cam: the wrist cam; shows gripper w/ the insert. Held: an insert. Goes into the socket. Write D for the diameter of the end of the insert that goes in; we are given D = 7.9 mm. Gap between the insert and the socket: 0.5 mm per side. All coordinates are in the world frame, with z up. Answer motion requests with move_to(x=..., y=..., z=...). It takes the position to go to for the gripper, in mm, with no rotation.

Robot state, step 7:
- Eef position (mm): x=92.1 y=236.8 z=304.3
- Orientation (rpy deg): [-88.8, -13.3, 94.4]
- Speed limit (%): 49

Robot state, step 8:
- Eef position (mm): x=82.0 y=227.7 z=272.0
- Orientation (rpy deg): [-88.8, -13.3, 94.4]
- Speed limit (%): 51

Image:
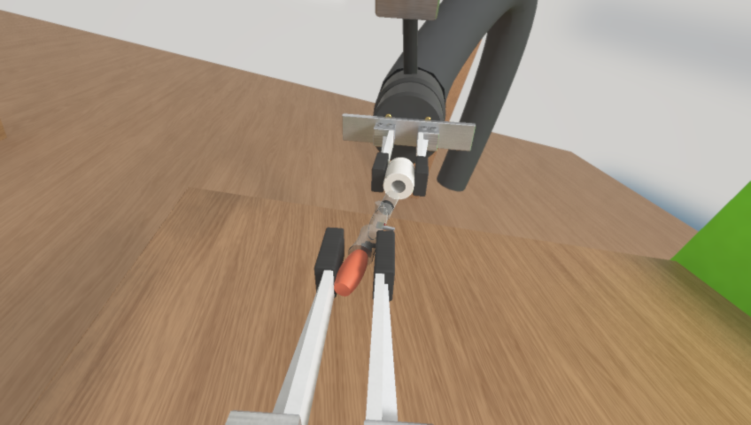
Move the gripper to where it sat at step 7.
move_to(x=92.1, y=236.8, z=304.3)
